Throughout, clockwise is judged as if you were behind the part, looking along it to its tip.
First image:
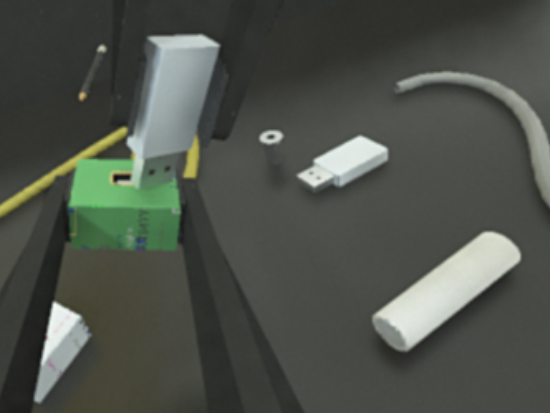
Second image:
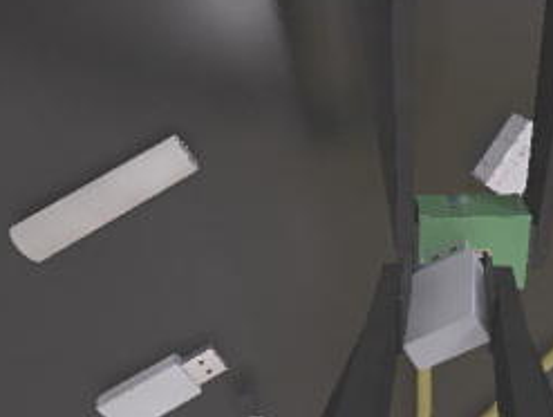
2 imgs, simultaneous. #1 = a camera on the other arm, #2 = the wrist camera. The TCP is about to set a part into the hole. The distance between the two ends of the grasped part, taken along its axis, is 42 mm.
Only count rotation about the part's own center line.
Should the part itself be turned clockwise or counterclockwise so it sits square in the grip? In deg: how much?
29° clockwise
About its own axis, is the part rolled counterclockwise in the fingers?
Yes
